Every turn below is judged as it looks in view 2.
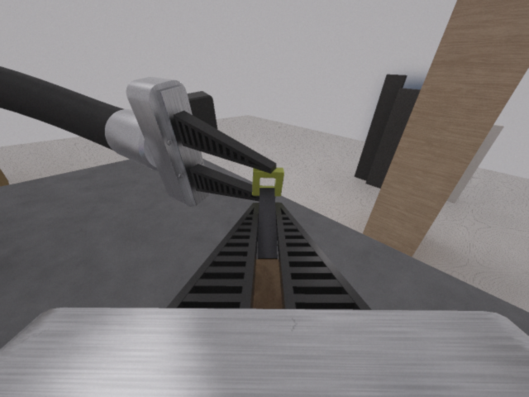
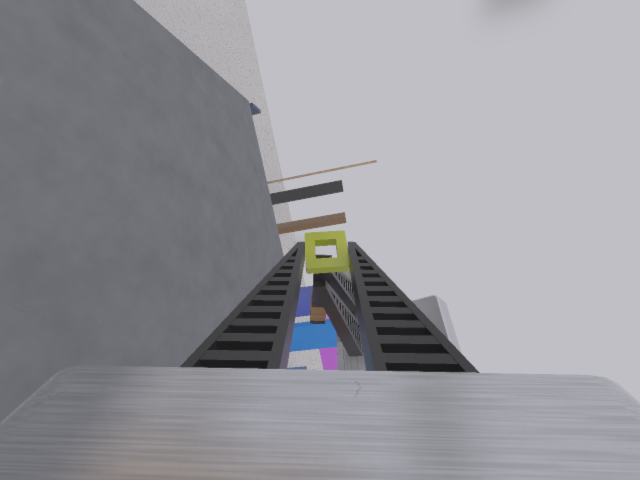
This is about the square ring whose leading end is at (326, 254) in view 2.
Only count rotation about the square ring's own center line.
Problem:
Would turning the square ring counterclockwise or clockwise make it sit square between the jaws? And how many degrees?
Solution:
4° clockwise

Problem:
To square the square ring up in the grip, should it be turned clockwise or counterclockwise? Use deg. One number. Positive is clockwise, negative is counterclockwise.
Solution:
4
